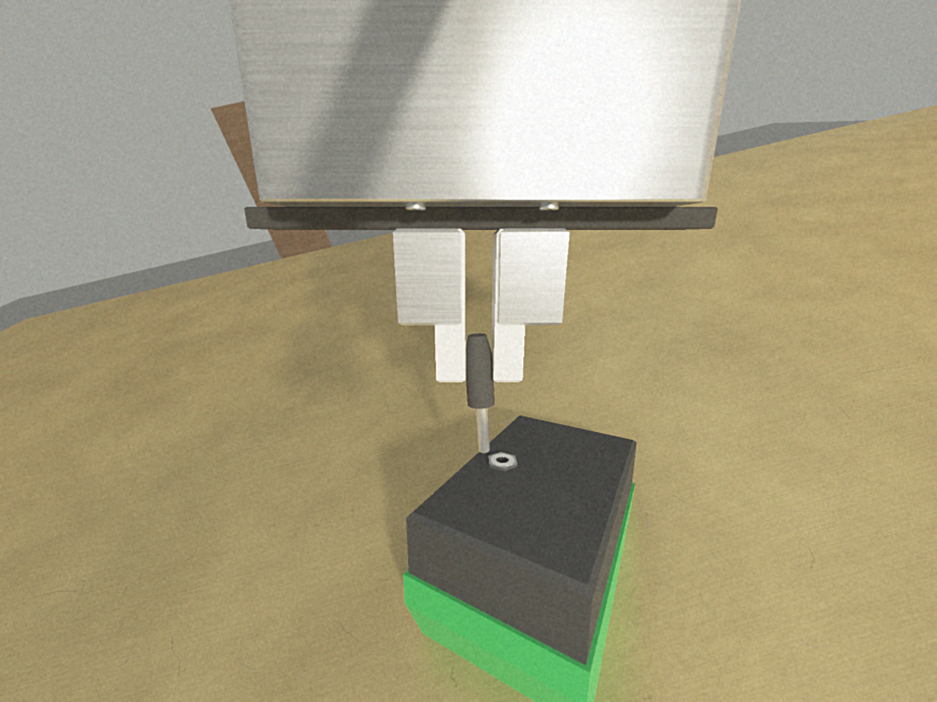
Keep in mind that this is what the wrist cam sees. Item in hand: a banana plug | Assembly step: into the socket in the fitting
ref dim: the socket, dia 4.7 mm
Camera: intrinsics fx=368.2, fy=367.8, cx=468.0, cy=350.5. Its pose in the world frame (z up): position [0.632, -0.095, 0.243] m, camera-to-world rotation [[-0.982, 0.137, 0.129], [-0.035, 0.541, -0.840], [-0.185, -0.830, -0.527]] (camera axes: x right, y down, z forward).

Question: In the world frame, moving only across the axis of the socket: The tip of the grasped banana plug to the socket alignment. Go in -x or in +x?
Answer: -x
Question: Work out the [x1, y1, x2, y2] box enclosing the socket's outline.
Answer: [495, 456, 509, 463]
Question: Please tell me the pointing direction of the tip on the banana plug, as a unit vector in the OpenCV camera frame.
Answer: [0.06, 0.97, 0.23]
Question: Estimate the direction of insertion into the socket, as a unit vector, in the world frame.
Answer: [0.16, 0.33, -0.93]
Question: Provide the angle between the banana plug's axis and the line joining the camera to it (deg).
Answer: 61
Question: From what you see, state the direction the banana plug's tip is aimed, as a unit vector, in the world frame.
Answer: [0.10, 0.33, -0.94]
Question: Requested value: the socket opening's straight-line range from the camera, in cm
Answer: 13.6 cm
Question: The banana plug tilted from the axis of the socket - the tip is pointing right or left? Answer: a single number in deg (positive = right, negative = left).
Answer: 4
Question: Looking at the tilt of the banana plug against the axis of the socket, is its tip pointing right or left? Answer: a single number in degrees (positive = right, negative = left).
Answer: 4
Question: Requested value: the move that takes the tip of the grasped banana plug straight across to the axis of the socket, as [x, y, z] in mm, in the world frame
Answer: [-6.5, 0.9, -0.8]
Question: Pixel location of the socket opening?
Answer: (502, 459)
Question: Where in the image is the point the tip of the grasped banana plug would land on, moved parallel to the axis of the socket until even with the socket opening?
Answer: (483, 458)
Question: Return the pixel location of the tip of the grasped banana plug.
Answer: (484, 451)
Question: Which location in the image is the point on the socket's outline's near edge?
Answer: (502, 463)
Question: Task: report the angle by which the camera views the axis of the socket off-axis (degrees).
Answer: 60
